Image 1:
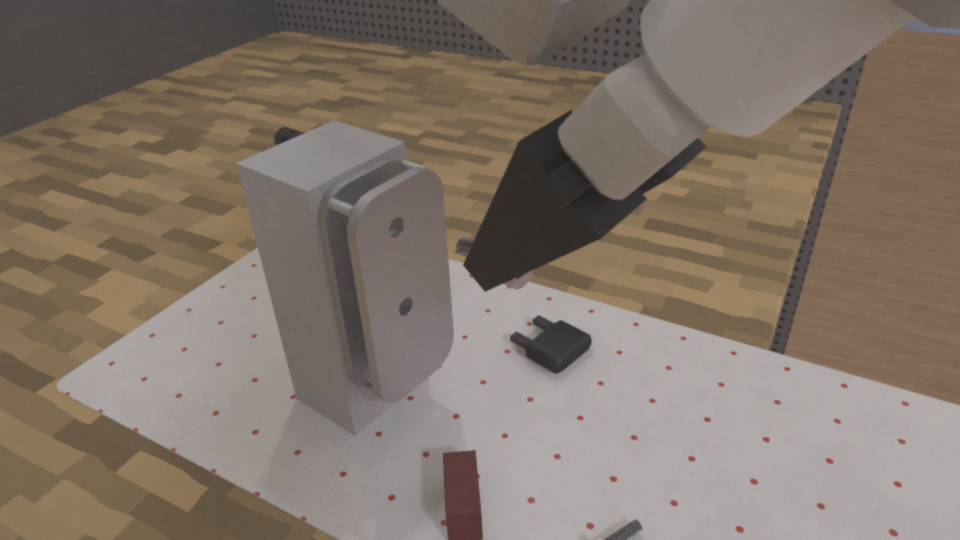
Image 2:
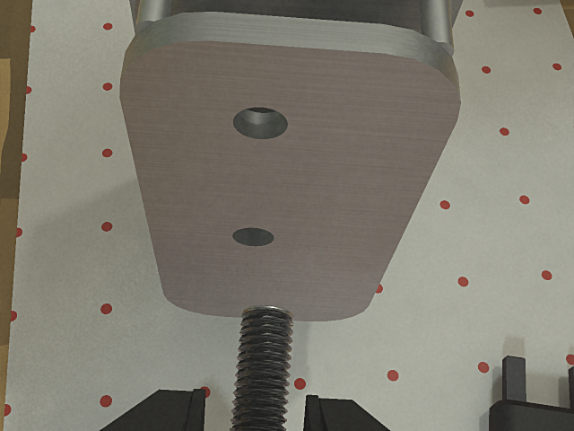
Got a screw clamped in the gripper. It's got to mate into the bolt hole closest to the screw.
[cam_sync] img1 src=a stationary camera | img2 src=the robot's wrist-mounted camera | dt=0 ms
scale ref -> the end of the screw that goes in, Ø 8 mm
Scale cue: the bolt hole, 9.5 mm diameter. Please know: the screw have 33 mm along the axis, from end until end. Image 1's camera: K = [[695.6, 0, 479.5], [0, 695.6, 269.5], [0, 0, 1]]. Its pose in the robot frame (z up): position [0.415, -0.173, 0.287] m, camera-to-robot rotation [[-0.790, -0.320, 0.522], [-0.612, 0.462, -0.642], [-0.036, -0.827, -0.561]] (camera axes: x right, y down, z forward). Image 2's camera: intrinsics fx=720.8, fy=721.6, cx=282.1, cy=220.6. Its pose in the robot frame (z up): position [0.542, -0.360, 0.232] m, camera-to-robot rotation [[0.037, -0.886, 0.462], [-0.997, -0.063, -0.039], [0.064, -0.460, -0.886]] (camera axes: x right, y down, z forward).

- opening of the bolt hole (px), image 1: (396, 227)
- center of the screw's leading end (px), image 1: (461, 244)
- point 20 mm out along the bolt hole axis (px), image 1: (429, 240)
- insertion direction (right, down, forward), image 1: [-0.79, -0.32, 0.52]
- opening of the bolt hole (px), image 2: (260, 123)
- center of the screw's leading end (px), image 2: (268, 313)
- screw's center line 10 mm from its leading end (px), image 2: (262, 380)
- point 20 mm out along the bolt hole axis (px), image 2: (254, 226)
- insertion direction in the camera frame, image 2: [0.04, -0.89, 0.46]
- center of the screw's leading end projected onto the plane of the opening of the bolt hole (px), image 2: (277, 118)
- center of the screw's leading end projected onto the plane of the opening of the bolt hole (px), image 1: (400, 221)
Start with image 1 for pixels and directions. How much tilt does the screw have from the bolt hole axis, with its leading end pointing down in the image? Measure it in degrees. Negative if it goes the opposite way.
-2
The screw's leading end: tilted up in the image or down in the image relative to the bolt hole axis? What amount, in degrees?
2° up
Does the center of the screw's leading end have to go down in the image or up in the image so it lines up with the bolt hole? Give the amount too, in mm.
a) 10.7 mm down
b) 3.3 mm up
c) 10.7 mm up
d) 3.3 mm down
d
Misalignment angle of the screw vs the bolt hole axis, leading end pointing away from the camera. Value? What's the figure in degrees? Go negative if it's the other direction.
1
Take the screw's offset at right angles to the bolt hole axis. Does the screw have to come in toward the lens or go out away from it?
in
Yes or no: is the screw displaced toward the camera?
No
